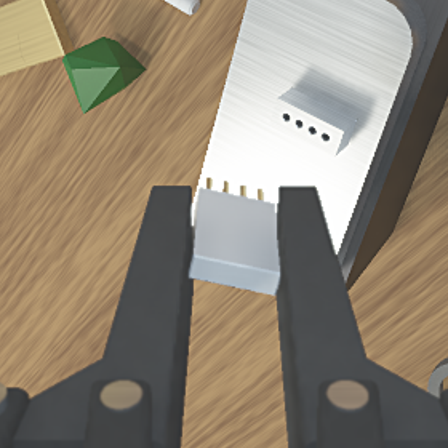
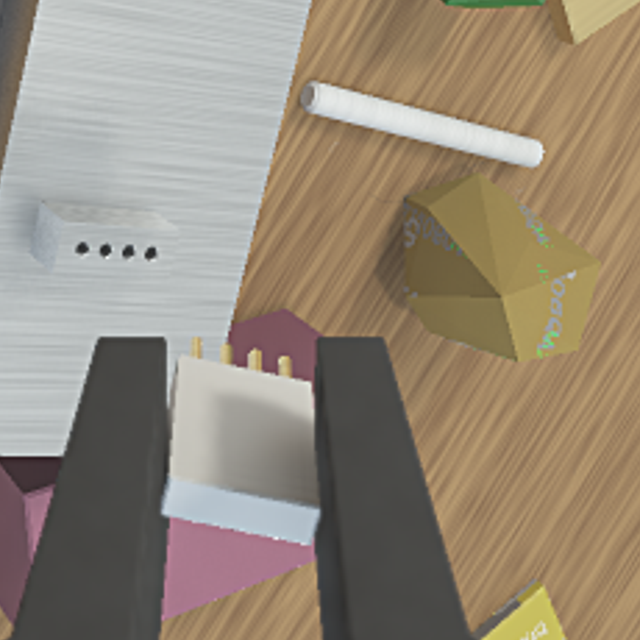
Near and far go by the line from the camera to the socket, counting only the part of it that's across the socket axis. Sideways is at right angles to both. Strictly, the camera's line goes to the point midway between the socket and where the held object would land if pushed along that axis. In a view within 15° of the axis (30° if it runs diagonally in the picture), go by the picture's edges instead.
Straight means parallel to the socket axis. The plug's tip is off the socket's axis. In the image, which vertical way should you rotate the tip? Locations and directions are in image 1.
Down
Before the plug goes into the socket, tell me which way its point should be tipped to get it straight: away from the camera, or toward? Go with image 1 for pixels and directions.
Toward
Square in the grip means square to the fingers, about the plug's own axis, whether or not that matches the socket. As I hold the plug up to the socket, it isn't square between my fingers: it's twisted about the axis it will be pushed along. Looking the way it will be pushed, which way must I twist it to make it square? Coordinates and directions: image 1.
Counterclockwise
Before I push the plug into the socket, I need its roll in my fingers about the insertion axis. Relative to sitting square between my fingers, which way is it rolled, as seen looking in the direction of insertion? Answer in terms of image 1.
Clockwise
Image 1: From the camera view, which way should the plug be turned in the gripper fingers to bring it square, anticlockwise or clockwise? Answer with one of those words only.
anticlockwise
